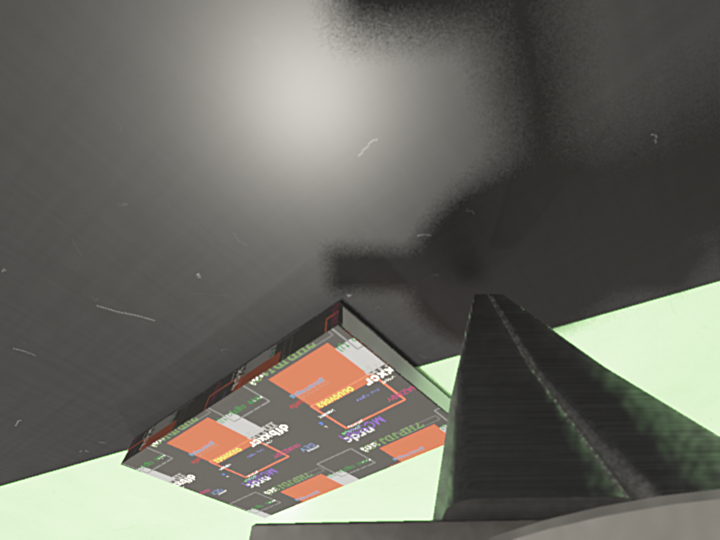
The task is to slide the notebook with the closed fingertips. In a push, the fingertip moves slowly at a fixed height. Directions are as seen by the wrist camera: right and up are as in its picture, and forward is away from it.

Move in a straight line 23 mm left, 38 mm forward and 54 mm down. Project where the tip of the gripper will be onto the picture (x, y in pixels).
(398, 421)

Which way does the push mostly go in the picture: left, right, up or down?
down

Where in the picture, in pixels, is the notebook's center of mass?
(292, 437)

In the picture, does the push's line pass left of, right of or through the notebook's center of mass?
Right of it

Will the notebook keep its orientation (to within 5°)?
No

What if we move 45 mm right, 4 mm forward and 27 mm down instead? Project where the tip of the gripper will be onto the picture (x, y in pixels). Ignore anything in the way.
(620, 383)

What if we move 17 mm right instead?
(539, 301)
